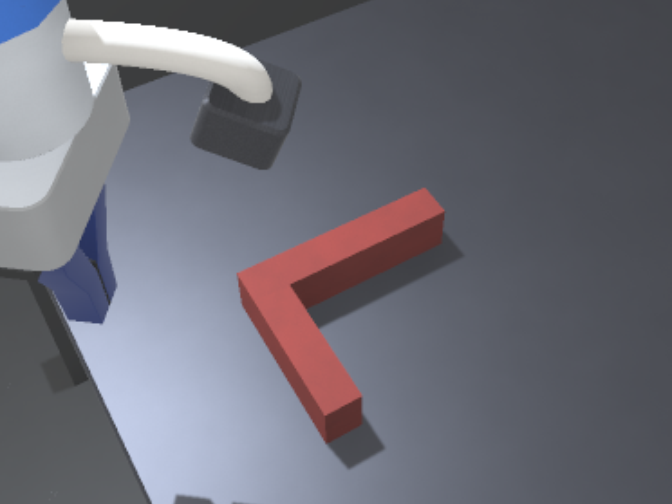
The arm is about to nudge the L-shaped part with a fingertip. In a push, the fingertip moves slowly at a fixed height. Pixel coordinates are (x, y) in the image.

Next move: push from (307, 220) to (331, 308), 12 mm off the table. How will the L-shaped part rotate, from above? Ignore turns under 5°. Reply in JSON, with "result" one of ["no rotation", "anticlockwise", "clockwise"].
{"result": "no rotation"}

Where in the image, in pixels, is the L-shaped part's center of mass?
(330, 295)
